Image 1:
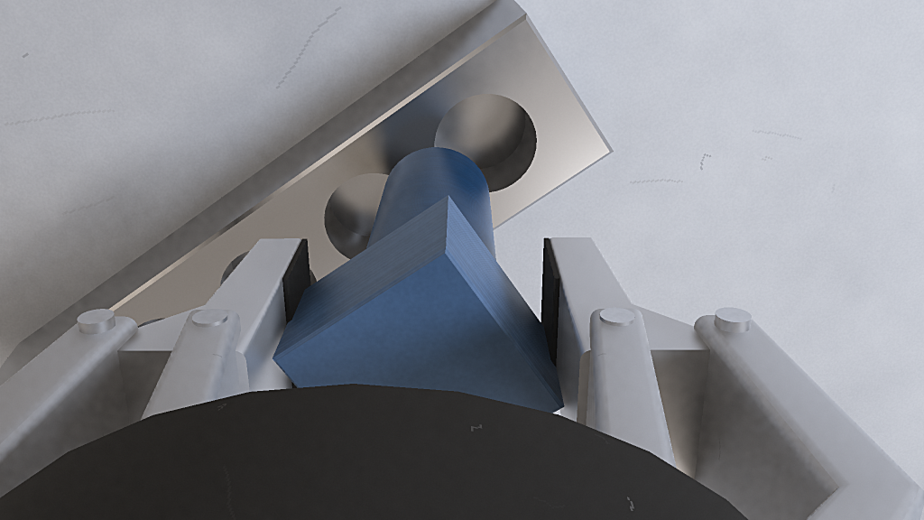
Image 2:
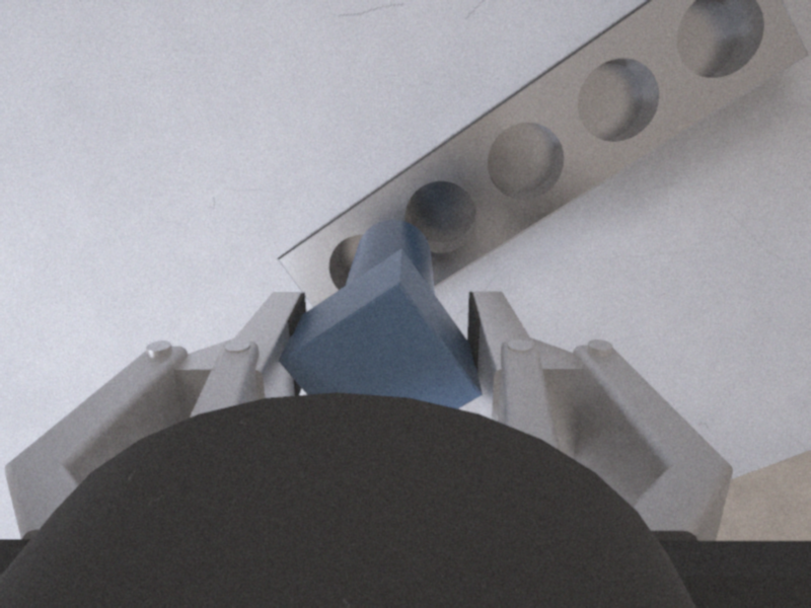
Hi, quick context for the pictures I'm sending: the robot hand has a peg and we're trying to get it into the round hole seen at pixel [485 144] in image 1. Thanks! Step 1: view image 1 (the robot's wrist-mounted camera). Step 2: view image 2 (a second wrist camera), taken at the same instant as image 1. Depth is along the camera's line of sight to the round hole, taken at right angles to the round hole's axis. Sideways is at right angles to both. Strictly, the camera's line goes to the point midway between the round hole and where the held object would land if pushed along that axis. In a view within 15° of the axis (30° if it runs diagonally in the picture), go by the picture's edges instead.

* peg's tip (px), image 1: x=436, y=199
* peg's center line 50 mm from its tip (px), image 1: x=429, y=280
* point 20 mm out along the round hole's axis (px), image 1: x=495, y=170
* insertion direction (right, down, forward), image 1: [-0.08, -0.43, 0.90]
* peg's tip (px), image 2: x=393, y=255
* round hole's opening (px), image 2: x=362, y=268
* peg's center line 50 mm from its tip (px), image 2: x=388, y=309
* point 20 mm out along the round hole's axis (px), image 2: x=353, y=283
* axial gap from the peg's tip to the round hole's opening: 1.46 cm
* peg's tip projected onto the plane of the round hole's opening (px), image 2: x=398, y=246
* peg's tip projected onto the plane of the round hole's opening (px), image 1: x=433, y=178
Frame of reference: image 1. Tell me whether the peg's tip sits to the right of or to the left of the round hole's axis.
left
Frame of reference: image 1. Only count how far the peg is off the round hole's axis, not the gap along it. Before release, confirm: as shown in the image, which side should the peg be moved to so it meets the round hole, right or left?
Right
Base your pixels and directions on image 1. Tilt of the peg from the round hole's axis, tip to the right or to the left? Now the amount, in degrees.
right, 4°
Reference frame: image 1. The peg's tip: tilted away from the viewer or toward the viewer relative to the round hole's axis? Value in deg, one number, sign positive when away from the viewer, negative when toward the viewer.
5
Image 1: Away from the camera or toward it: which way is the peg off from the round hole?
away
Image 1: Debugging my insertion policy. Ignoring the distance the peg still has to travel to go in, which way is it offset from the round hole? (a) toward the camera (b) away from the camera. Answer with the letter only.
b
